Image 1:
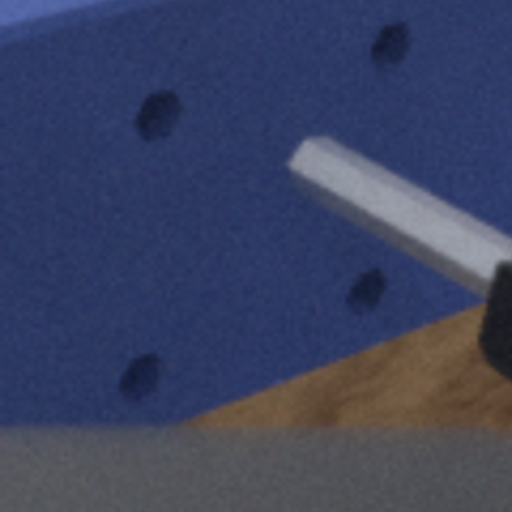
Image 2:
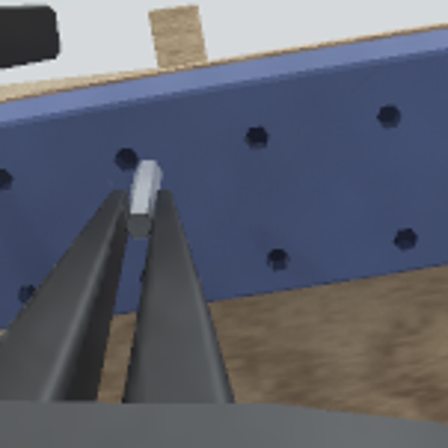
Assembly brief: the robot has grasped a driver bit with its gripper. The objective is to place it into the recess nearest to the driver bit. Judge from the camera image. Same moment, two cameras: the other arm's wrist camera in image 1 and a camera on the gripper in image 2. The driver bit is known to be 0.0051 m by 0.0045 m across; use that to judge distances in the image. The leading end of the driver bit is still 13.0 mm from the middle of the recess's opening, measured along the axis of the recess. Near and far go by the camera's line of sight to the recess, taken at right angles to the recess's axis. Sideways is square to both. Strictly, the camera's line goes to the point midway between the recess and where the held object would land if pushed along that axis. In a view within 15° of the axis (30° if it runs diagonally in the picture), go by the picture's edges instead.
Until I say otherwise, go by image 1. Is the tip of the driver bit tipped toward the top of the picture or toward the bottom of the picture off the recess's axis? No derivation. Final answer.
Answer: Down
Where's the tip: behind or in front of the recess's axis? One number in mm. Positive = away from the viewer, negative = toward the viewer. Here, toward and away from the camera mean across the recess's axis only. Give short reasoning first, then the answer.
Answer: Image 1: tip at [306, 161], recess at [158, 116]
Image 2: tip at [148, 171], recess at [126, 159]
Let g be the gap along the axis, d the offset away from image 1's camera, and s the offset downward in image 1
s ≈ -3.7 mm
In image 1 it looks 12.7 mm out along the axis: 0.72 g + 0.7 d + 0.01 s = 12.7
In image 2 it looks 4.9 mm across the axis (right is positive): 1.0 d = 4.9
Solving: g = 12.9 mm, d = 4.9 mm
So: 4.9
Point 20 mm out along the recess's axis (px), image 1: [304, 212]
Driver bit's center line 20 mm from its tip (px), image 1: [479, 258]
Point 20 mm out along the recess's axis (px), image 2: [112, 185]
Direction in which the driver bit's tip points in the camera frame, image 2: [0.00, -0.22, 0.97]
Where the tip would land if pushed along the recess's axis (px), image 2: [155, 155]
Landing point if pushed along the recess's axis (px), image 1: [213, 101]
